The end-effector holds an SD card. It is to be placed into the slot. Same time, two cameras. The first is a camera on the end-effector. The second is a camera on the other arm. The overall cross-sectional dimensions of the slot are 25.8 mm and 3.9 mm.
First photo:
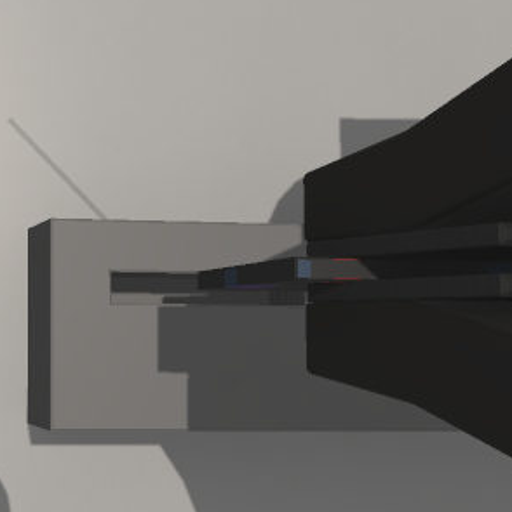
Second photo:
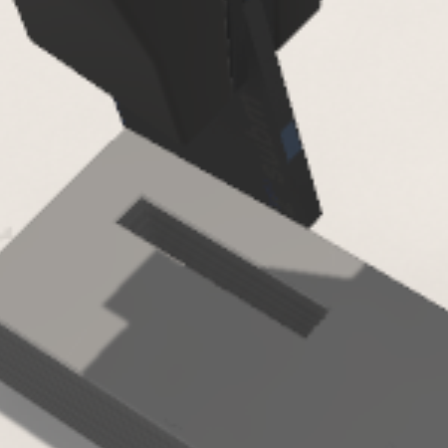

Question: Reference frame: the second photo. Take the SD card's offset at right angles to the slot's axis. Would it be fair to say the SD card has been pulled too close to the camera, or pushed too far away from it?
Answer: pulled
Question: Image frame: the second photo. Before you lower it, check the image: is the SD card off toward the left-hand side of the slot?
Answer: No
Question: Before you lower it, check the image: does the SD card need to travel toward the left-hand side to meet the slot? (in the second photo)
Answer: Yes
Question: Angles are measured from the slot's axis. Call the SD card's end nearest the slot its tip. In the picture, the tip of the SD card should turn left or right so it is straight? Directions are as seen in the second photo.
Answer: left
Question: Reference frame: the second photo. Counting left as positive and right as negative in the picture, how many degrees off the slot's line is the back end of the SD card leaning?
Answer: 2°
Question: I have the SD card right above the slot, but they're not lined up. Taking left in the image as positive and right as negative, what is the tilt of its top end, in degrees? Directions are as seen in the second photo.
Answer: 2°
